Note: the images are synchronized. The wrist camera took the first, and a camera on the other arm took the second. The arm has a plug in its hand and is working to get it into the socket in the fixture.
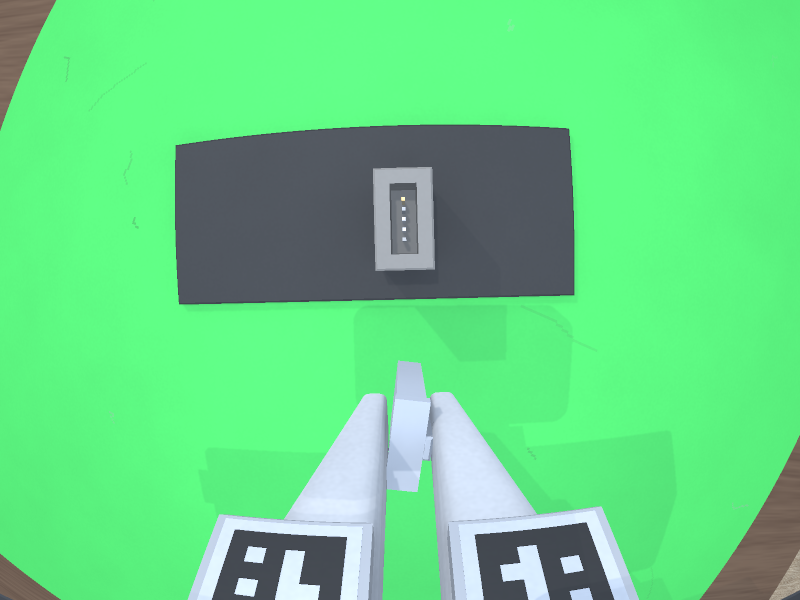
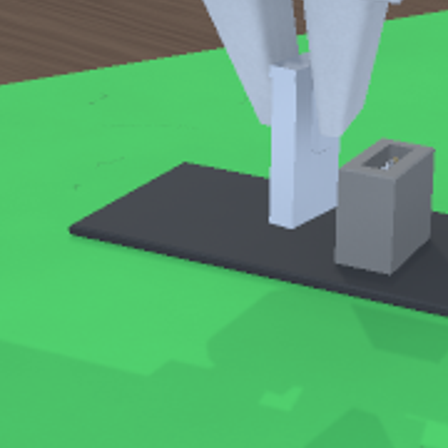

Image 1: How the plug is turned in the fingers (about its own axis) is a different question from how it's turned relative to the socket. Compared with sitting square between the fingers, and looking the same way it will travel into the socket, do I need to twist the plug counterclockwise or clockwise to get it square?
counterclockwise

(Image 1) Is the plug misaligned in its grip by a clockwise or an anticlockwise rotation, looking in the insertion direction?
Clockwise

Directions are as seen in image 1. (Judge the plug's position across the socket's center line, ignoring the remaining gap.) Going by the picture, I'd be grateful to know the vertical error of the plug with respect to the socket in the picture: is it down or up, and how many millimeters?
Down, 34 mm

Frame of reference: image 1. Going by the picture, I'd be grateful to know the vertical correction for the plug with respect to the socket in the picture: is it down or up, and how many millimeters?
Up, 34 mm

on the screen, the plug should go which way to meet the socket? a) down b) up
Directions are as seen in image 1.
b

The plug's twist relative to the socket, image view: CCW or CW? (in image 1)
CW

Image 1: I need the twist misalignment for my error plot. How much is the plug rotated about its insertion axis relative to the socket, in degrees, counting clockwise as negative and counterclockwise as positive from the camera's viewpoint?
-8°
